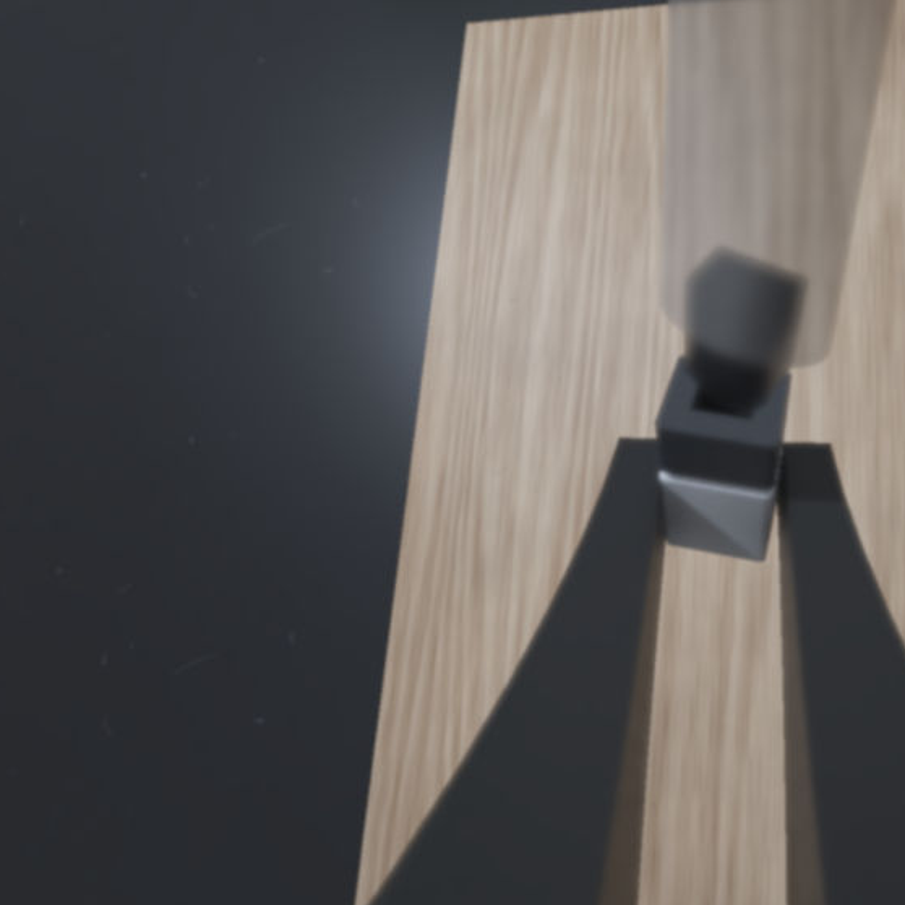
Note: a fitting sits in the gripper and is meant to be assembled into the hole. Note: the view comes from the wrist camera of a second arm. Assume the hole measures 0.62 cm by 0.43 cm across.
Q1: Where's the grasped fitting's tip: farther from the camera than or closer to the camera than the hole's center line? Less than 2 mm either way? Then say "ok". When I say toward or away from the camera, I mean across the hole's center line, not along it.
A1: Closer

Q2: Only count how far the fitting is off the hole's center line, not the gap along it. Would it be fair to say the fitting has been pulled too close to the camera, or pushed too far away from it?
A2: pulled

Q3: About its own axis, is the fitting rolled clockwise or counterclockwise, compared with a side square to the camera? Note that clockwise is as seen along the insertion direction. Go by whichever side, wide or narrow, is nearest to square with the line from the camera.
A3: Clockwise

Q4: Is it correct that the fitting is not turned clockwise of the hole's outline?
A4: No

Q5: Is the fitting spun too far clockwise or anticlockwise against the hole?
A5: clockwise

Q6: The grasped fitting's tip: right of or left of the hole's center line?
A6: Right

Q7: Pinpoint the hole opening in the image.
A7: (725, 398)

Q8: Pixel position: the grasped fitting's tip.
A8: (734, 399)

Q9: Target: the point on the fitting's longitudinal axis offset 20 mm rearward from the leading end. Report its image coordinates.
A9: (768, 81)

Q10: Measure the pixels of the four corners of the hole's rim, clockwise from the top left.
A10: (701, 379), (757, 388), (750, 418), (691, 408)

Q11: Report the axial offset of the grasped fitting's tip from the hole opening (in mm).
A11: 21 mm

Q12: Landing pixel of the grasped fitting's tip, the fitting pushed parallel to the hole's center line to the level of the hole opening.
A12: (729, 565)

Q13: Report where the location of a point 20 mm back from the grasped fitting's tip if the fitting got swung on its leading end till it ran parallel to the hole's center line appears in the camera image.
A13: (744, 81)
